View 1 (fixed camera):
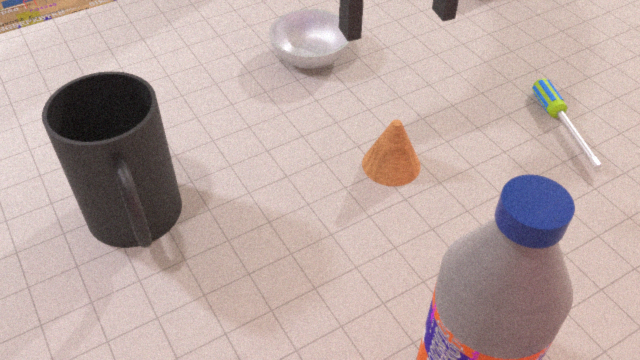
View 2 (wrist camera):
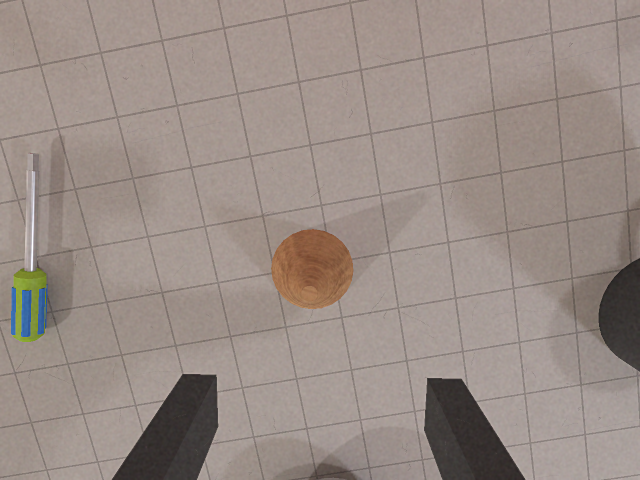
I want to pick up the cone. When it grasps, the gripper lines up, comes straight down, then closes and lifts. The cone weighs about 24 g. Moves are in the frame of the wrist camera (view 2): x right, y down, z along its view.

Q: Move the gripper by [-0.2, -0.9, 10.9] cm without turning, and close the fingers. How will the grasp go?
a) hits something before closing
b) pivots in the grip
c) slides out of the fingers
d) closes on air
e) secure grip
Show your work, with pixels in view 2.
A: Open fingertips: [260, 309] and [372, 311]
Their height above the table: 3.1 cm
Way in: clear.
The fingers overlap it by 1.1 cm from their tips.
They meet a corner or a slope.
That's too steep for friction to hold.
Answer: c

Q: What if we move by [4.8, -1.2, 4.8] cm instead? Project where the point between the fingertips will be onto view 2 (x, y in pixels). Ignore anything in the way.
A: [436, 327]

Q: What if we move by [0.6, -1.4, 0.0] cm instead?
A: [342, 353]
